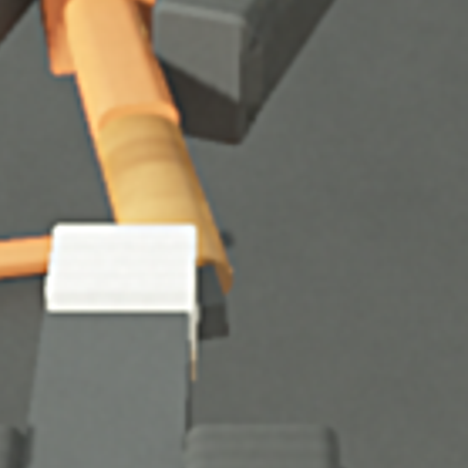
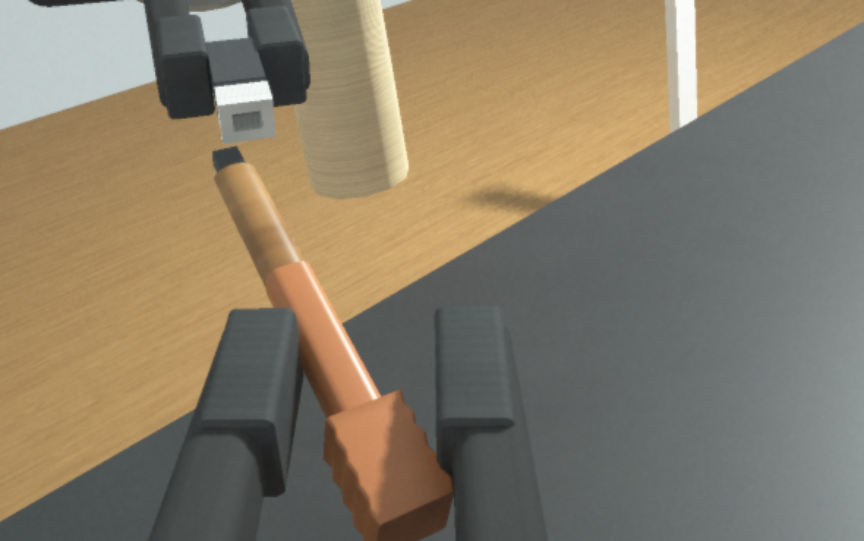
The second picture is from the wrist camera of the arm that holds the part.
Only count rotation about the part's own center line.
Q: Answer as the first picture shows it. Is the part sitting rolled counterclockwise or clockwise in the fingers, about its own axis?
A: Counterclockwise
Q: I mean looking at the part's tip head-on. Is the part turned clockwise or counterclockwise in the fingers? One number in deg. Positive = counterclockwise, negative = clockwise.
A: +8
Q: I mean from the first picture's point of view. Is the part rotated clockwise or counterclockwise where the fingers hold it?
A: Counterclockwise
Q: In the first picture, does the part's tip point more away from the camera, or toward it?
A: Toward
